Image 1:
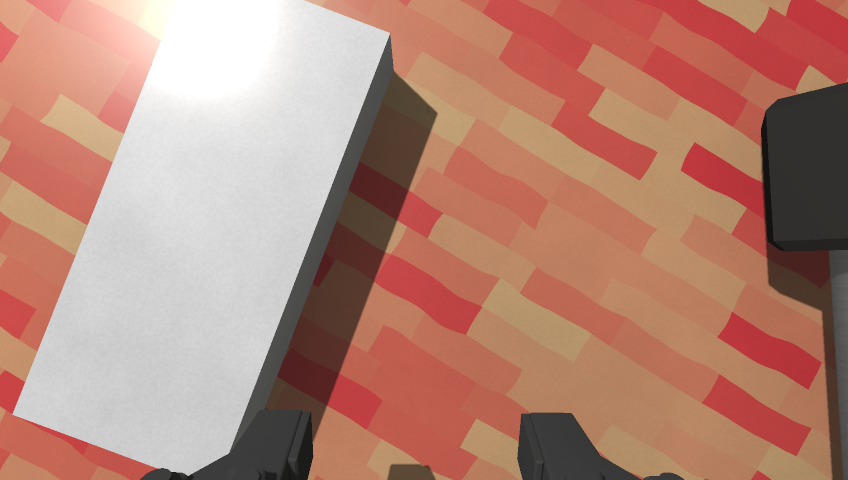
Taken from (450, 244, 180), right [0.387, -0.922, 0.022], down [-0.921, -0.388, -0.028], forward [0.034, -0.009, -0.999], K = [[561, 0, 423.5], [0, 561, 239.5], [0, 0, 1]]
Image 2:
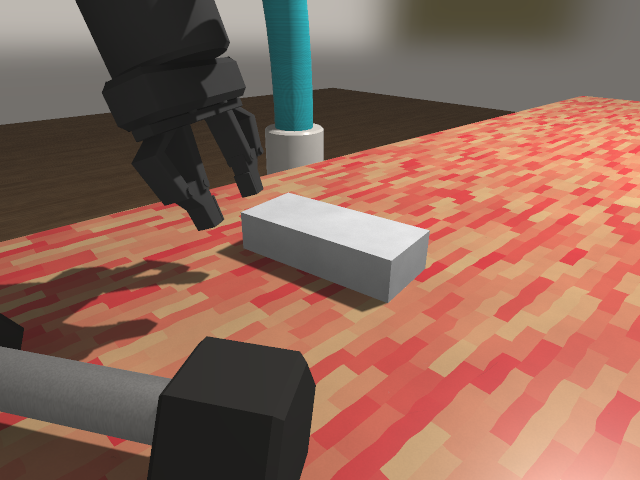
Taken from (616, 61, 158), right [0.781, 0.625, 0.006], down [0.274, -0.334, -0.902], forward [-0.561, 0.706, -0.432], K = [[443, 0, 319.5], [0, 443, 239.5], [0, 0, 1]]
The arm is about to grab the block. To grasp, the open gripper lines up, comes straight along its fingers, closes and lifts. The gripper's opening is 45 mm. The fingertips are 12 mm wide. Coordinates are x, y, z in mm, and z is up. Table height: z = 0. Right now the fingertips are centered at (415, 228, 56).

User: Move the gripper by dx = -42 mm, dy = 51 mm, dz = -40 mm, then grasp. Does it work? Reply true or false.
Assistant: false

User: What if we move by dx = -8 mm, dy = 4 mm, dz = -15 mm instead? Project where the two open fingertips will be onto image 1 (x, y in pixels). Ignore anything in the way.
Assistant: (295, 436) and (479, 438)

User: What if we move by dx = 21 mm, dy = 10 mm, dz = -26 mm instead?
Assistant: (328, 313) and (497, 315)

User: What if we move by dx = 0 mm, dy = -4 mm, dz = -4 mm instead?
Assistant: (332, 435) and (532, 437)

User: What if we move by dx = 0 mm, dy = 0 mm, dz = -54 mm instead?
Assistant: (343, 378) and (486, 380)

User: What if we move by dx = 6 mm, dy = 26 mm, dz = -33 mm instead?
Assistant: (255, 339) and (418, 341)

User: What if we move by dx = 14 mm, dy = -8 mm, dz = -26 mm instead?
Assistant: (380, 365) and (549, 367)
